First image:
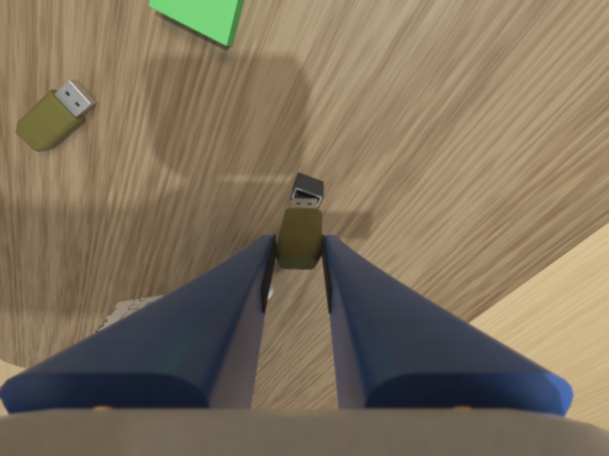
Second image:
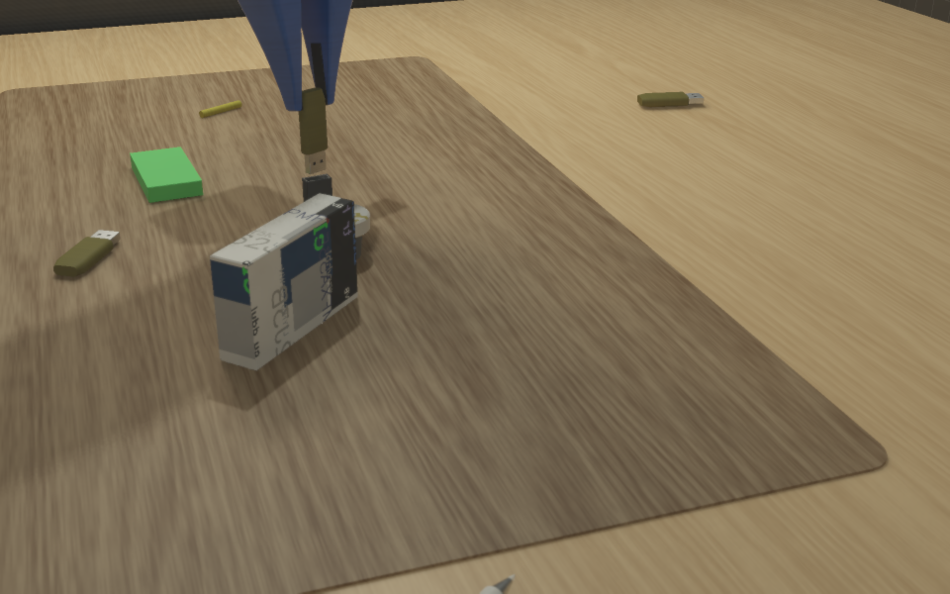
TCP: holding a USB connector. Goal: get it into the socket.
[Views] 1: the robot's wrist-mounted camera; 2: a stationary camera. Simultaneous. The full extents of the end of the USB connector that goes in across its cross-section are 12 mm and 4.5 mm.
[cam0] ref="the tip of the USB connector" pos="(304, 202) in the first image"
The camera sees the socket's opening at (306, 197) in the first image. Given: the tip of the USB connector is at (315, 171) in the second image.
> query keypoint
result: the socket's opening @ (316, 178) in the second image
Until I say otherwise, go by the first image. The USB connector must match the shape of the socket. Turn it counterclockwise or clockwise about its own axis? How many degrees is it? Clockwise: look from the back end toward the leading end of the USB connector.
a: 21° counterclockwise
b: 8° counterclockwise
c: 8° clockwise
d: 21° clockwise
d
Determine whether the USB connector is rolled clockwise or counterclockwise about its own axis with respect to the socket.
Counterclockwise
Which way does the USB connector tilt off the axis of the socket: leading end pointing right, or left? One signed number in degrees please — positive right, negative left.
0
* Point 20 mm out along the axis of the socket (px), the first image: (304, 218)
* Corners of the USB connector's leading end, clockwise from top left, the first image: (292, 198), (317, 198), (317, 206), (292, 206)
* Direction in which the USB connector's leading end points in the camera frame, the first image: [0.06, -0.52, 0.85]
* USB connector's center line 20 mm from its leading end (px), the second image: (313, 137)
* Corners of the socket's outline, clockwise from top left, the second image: (304, 178), (325, 174), (329, 177), (307, 181)
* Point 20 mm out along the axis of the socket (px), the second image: (314, 144)
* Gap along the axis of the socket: 4.4 mm
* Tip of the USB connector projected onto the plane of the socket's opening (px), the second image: (316, 178)
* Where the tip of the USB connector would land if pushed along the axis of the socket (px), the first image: (305, 198)
